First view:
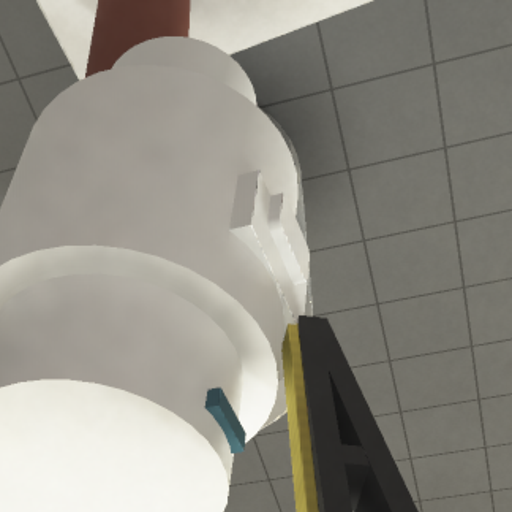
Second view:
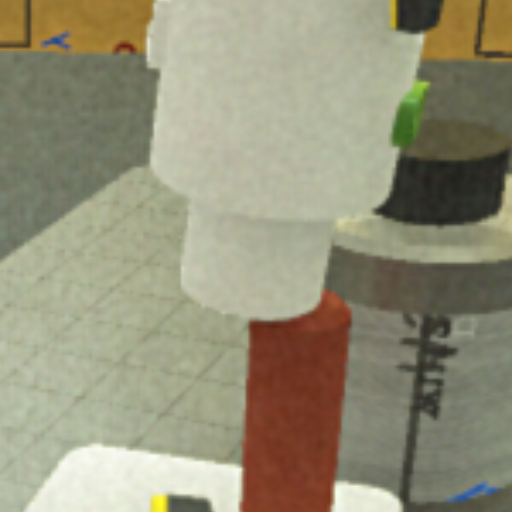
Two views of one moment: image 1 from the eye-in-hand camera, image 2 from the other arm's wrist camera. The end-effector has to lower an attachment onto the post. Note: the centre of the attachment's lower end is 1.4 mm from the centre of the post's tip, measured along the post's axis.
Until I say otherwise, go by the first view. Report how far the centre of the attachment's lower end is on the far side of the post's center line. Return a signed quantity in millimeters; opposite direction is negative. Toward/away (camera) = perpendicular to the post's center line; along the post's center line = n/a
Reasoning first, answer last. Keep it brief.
The first view: leading end at (179, 106), post at (131, 125)
The second view: leading end at (249, 288), post at (301, 300)
Let g be the gap along the axis, d the offset away from the first view's camera, and s the offset to the right in the first view
s ≈ 7.1 mm
In the first view it looks -3.6 mm out along the axis: 0.55 g + 0.84 d - 0.03 s = -3.6
In the second view it looks 1.5 mm out along the axis: 0.92 g + 0.3 d + 0.24 s = 1.5
Solving: g = 1.4 mm, d = -4.9 mm
Final answer: -4.9
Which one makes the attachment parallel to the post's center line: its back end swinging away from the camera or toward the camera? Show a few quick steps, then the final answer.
If it were straight, the attachment would be seen about 32° from end-on
It's seen about 34° from end-on
Its back end leans 34 - 32 = 2° away from the camera, so its leading end points toward the camera
Final answer: toward
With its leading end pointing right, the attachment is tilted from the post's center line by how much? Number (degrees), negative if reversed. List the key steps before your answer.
Leading end at (179, 106)
50 mm back along its center line: (120, 344)
If it were straight, that would be at (166, 340)
The difference has a component of 46.1 px left
At about 8.48 px/mm, that's 46.1 / 8.48 = 5.4 mm
Its back end leans asin(5.4 / 50) = 6° that way, so its leading end points right
Final answer: 6
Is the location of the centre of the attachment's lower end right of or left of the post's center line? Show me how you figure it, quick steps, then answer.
Leading end at (179, 106), post at (131, 125)
Gap along the axis ≈ 1.4 mm
Pushed straight on, it lands at (179, 101)
Its miss has a component of 46.2 px right
Scale that way ≈ 6.55 px/mm
Offset = 46.2 / 6.55 = 7.1 mm
Final answer: right
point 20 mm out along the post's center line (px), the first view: (122, 205)
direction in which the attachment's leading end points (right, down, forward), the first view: [0.17, -0.73, 0.66]
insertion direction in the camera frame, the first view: [0.06, -0.73, 0.69]
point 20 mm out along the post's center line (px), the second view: (310, 180)
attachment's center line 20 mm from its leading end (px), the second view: (269, 171)
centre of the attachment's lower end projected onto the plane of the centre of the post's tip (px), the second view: (249, 296)
